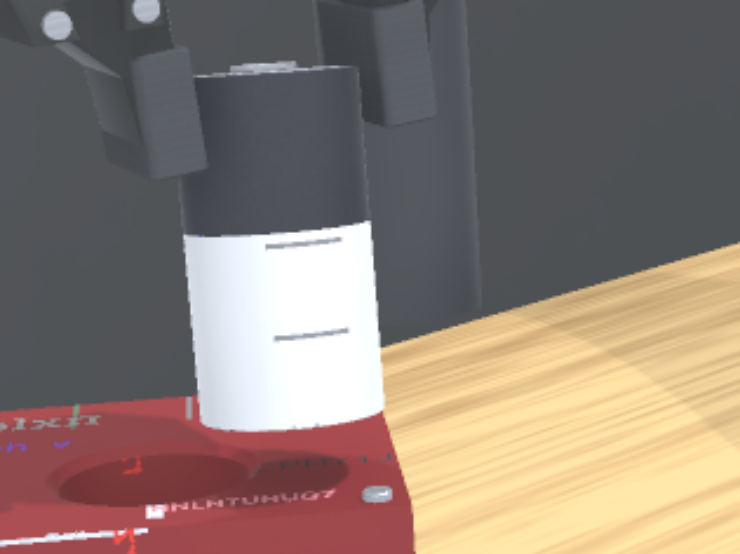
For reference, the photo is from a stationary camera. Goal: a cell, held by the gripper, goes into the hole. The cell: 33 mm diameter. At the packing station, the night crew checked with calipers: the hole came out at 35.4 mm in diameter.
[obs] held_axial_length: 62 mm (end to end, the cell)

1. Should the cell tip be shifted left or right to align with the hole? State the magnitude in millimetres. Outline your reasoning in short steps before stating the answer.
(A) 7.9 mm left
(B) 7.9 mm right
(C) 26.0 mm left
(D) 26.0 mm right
Lower end at (293, 415), hole at (153, 472)
Gap along the axis ≈ 11.6 mm
Pushed straight in, it lands at (297, 476)
Its miss has a component of 143.0 px right
Scale that way ≈ 5.5 px/mm
Offset = 143.0 / 5.5 = 26.0 mm
Answer: C
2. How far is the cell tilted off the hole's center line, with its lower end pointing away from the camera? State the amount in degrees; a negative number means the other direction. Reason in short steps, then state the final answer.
If it were straight, the cell would be seen about 74° from end-on
It's seen about 81° from end-on
Its tail end leans 81 - 74 = 7° farther from the camera, so its lower end points closer to the camera
Answer: -7
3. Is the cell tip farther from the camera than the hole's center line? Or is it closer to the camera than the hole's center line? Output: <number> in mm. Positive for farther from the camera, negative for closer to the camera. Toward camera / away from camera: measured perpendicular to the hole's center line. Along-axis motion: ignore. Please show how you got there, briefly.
Lower end at (293, 415), hole at (153, 472)
Gap along the axis ≈ 11.6 mm
Pushed straight in, it lands at (297, 476)
Its miss has a component of 16.9 px closer to the camera
Scale that way ≈ 1.63 px/mm
Offset = 16.9 / 1.63 = 10.4 mm
Answer: -10.4
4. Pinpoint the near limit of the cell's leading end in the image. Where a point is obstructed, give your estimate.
(297, 430)
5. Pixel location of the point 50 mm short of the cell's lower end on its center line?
(269, 134)
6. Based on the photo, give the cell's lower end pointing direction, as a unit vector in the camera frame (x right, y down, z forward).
[0.07, 0.98, 0.19]
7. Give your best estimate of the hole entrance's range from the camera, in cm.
40.4 cm
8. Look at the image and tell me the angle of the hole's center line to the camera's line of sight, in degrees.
73°
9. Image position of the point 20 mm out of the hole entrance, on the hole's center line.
(143, 367)
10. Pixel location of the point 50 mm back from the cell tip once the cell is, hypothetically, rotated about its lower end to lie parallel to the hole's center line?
(271, 137)
